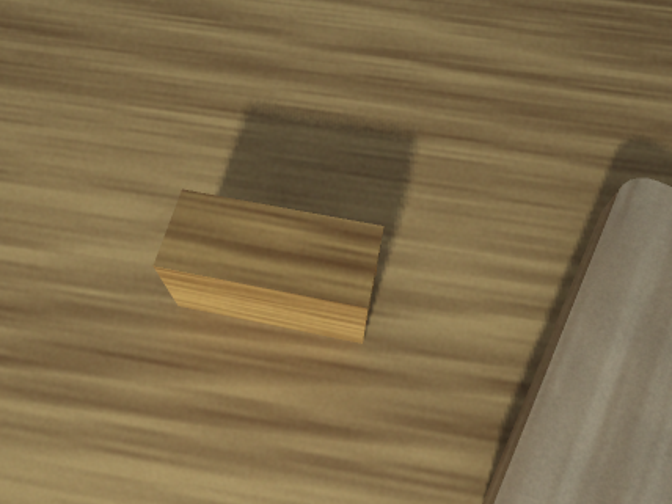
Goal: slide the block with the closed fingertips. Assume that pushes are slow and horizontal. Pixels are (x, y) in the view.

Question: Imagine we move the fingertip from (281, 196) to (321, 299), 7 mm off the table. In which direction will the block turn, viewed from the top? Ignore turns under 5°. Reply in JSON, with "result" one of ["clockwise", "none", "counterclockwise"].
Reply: {"result": "clockwise"}
